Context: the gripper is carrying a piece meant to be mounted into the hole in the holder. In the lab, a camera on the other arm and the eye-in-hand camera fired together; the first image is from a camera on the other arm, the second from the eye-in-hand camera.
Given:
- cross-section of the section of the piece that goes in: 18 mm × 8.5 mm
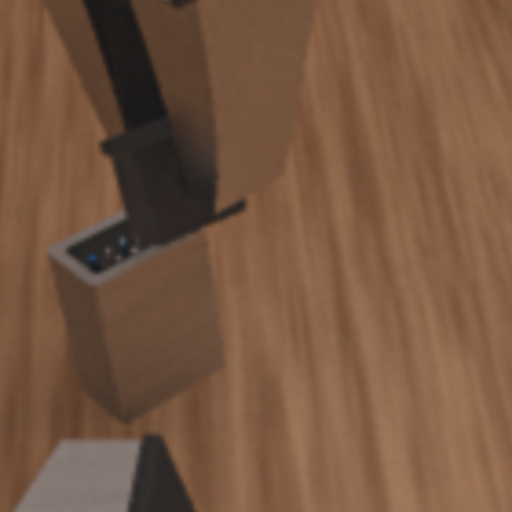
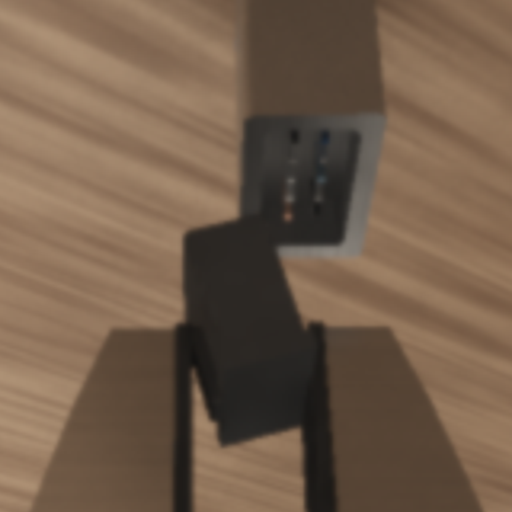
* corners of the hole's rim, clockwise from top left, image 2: (264, 130), (363, 129), (343, 246), (257, 247)
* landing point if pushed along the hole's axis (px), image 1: (193, 243)
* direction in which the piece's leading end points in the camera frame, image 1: [0.10, 0.82, 0.56]
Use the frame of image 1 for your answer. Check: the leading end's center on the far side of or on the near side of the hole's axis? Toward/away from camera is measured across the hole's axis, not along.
near side
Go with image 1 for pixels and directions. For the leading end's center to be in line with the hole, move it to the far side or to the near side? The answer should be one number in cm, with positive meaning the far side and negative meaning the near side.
0.37
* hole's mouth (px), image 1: (126, 238)
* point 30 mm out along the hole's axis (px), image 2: (320, 459)
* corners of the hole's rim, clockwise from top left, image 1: (62, 249), (155, 202), (189, 226), (96, 275)
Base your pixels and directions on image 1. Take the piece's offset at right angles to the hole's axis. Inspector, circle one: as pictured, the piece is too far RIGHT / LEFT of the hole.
Right
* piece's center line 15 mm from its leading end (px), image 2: (263, 392)
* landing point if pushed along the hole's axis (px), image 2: (220, 234)
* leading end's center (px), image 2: (221, 266)
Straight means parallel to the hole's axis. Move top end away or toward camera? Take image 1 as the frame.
toward
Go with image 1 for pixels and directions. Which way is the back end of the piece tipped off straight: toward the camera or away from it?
The back end is tipped away from the camera.
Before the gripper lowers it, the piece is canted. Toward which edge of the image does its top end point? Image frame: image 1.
Left
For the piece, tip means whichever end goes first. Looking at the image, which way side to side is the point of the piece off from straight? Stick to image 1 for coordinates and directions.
Right
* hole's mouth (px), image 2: (306, 192)
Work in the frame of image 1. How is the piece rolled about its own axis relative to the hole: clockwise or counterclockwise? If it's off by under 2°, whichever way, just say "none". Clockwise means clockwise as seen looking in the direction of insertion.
none
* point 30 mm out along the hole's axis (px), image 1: (94, 75)
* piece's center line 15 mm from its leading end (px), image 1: (168, 133)
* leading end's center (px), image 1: (190, 223)
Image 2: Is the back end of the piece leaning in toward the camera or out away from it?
away
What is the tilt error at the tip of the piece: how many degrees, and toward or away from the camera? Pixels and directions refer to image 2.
6° toward the camera
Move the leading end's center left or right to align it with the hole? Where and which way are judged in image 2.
right
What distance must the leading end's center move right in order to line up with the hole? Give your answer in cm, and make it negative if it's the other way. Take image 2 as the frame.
0.90
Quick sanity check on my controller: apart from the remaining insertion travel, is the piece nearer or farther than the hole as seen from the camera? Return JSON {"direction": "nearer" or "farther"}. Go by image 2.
{"direction": "farther"}
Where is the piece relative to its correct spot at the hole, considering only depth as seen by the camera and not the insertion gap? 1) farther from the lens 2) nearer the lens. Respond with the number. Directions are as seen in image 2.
1
